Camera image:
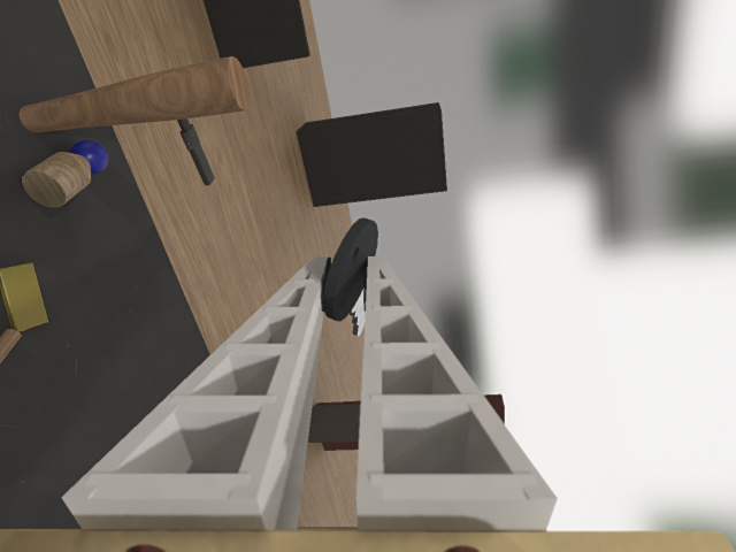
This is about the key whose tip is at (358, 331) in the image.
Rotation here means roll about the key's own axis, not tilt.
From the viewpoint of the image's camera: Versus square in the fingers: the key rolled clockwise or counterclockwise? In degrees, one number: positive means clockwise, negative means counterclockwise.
24
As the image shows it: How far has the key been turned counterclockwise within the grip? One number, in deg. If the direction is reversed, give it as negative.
-24
